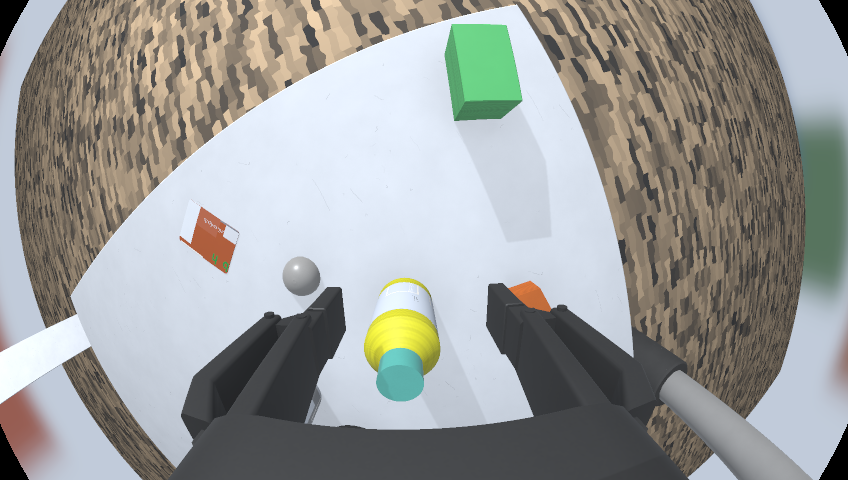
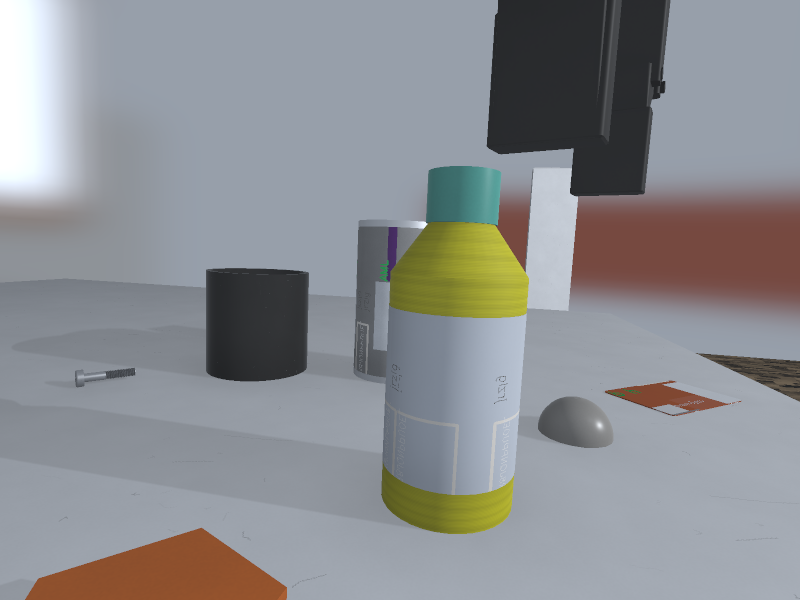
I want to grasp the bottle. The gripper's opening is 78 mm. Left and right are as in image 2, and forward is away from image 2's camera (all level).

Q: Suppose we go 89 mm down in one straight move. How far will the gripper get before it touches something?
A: All the way
